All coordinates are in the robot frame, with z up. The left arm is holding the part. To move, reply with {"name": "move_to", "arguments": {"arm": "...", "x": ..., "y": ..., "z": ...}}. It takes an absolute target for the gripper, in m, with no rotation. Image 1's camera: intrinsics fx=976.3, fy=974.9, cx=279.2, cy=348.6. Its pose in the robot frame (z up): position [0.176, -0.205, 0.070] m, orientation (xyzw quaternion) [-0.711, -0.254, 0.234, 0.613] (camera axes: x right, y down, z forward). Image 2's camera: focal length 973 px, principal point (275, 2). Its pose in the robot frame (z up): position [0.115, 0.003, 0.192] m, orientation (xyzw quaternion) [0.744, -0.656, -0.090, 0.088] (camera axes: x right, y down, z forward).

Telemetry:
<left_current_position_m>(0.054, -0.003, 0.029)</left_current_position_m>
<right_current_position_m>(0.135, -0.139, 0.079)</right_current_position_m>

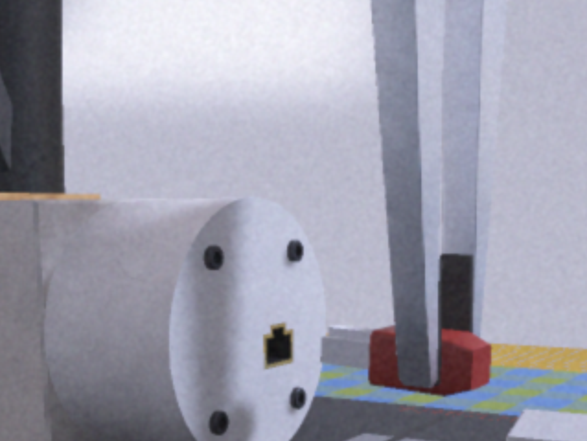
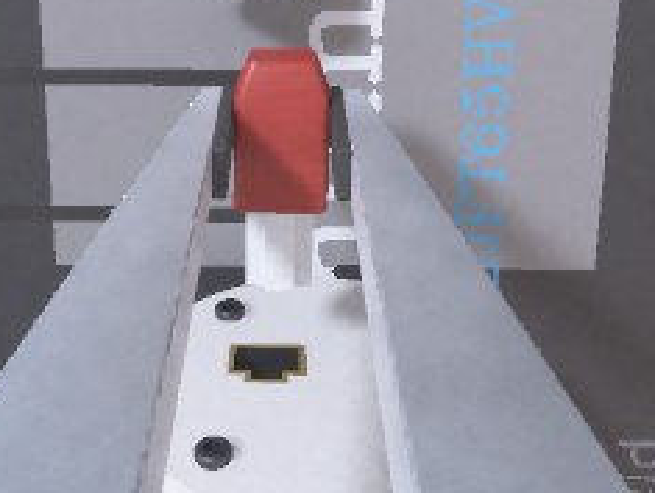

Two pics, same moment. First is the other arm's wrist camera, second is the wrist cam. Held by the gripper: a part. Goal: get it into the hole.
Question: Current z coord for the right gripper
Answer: 0.079
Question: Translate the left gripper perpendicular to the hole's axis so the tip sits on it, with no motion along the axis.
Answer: {"name": "move_to", "arguments": {"arm": "left", "x": 0.054, "y": -0.001, "z": 0.027}}
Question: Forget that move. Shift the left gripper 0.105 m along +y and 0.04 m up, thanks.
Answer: {"name": "move_to", "arguments": {"arm": "left", "x": 0.054, "y": 0.102, "z": 0.069}}
